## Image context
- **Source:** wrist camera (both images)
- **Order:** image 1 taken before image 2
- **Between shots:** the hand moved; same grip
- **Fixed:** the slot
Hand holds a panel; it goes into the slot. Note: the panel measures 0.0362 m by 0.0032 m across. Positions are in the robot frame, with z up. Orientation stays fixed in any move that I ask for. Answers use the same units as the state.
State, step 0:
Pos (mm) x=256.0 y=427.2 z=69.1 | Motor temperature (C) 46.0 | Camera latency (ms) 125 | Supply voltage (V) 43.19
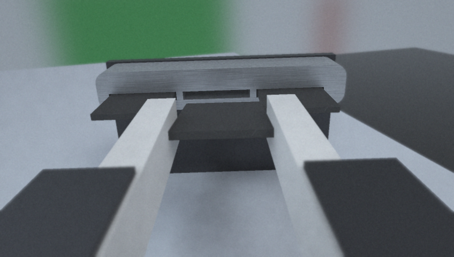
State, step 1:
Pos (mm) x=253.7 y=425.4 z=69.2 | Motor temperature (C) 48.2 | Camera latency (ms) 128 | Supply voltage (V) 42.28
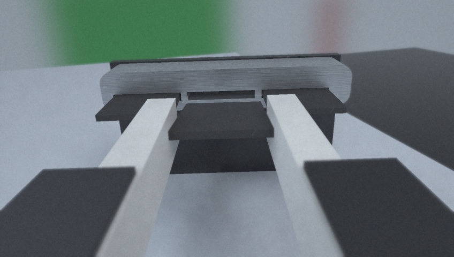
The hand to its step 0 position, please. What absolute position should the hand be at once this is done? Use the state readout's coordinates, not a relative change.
x=256.0 y=427.2 z=69.1
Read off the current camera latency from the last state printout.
128 ms
